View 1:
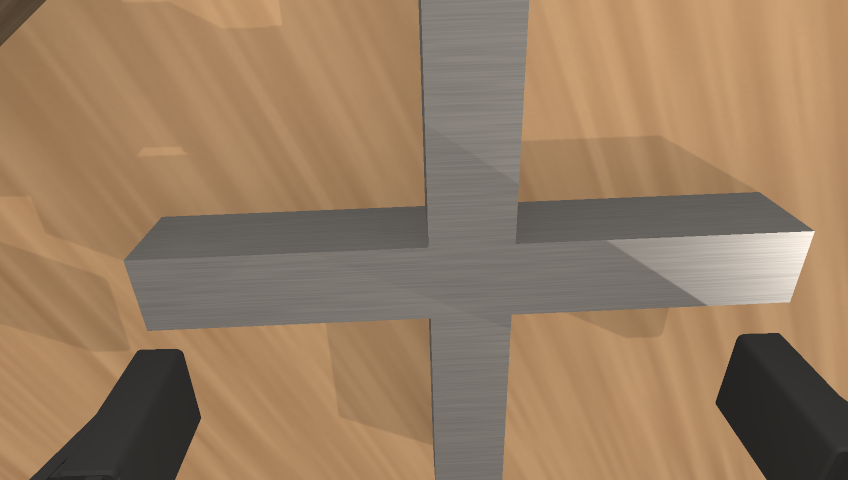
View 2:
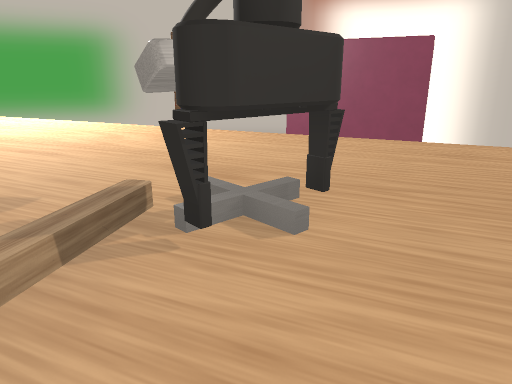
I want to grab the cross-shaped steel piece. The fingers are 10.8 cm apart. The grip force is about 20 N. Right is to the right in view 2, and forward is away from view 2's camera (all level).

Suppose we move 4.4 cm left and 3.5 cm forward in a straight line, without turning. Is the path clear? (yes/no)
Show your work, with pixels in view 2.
Path of the gripper's tip: (265, 203) to (211, 190)
Height above the table: 1.2 cm to 1.2 cm
After 0.7 cm, a finger hits the cross-shaped steel piece at (185, 215).
Answer: no
